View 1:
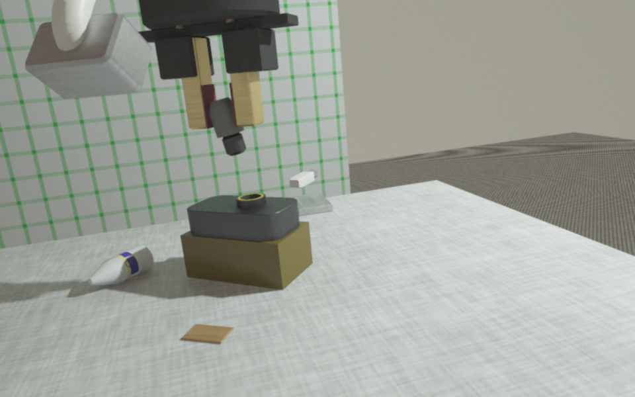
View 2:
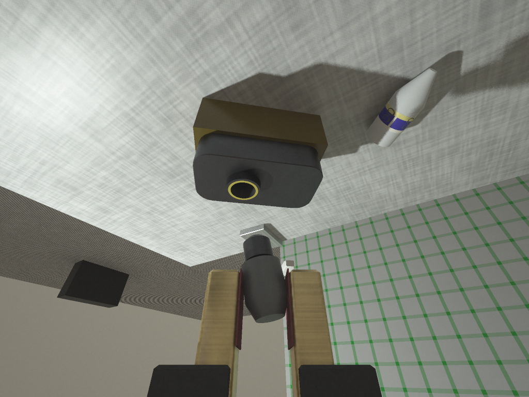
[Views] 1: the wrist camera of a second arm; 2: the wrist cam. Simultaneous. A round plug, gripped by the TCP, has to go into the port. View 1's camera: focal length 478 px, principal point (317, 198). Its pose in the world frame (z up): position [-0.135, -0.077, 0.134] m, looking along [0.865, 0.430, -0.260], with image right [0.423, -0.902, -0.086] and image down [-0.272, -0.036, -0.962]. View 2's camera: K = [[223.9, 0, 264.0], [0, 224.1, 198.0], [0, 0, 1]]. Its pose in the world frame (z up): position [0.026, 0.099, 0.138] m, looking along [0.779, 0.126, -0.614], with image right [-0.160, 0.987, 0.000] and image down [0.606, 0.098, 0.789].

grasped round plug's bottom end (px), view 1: (237, 153)
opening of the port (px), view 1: (250, 196)
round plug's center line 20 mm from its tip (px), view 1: (228, 125)
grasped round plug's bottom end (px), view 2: (255, 239)
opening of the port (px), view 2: (243, 190)
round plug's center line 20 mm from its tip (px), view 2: (262, 277)
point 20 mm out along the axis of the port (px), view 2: (240, 220)
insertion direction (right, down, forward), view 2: [0.00, -0.79, 0.61]
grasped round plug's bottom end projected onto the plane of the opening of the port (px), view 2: (257, 195)
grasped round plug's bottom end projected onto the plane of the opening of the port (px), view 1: (242, 195)
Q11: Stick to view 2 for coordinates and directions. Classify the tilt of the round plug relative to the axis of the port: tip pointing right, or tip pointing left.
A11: left
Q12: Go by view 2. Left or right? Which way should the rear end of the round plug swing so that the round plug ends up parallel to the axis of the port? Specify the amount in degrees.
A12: left, 10.2°
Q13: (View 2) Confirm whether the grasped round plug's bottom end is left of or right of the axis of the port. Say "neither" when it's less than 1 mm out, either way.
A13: right
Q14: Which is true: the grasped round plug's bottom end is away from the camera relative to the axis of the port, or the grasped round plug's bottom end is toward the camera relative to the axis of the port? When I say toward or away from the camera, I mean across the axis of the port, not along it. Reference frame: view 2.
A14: away
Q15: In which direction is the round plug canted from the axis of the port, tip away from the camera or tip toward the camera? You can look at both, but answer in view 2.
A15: away
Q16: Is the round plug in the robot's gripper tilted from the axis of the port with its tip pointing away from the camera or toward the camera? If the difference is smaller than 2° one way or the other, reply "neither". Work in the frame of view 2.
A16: away
